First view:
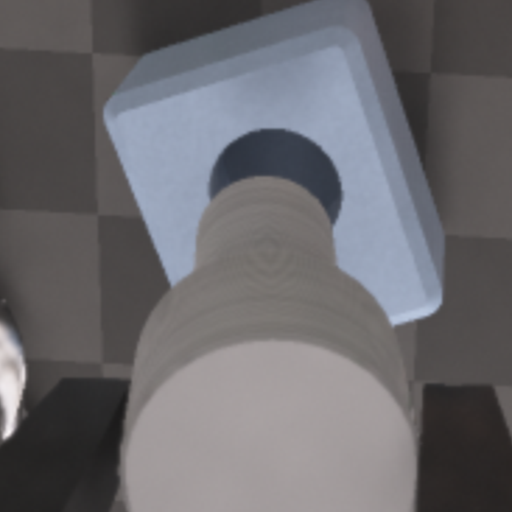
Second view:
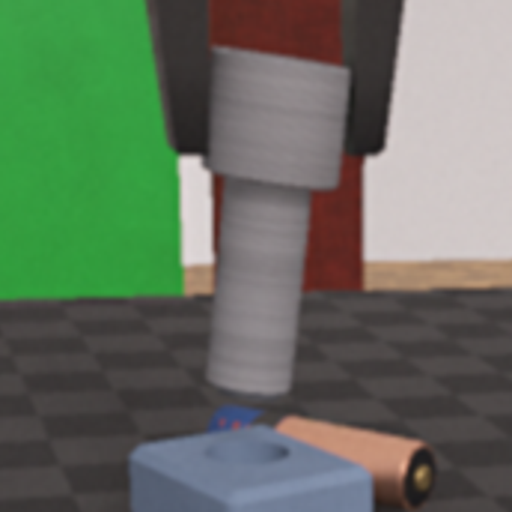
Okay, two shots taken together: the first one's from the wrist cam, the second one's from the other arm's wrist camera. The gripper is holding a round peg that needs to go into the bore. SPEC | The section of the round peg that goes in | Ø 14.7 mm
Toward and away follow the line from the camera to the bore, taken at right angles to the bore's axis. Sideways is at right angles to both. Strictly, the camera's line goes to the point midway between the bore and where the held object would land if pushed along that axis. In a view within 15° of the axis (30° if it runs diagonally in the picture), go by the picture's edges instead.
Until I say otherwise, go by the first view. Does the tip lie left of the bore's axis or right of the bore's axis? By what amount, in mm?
0.4 mm right

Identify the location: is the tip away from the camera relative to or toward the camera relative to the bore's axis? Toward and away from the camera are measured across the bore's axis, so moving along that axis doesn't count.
away

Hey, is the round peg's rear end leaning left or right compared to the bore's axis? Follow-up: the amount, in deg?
6° right

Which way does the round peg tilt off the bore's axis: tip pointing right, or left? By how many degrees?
6° left

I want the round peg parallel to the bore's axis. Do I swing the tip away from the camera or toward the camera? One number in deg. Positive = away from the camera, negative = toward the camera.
-3
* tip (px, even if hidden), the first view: [264, 236]
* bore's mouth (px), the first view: [275, 193]
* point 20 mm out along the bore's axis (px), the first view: [255, 252]
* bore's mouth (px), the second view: [247, 452]
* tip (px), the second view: [247, 394]
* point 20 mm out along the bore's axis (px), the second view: [244, 342]
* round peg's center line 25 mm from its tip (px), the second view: [261, 252]
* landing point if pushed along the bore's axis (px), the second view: [248, 454]
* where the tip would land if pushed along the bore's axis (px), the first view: [275, 204]
